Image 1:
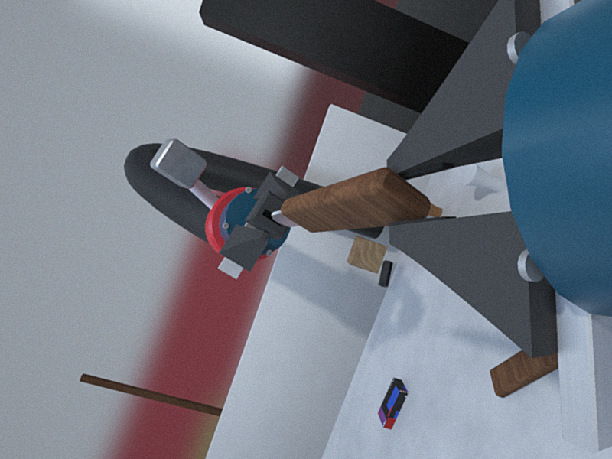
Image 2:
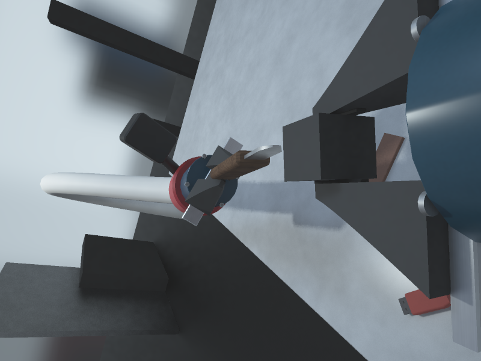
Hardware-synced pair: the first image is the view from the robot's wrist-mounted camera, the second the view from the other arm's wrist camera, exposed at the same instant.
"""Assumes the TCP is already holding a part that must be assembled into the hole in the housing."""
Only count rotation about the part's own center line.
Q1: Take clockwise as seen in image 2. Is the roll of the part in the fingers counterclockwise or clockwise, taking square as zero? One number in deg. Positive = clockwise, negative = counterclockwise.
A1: -30.9

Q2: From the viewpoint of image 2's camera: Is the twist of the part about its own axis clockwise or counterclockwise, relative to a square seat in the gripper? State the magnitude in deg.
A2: counterclockwise, 30.9 degrees

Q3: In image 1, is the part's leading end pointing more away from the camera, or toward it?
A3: away

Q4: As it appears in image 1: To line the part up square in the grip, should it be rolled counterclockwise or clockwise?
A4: counterclockwise

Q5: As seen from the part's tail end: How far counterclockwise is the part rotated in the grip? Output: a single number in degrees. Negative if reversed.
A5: -30.9
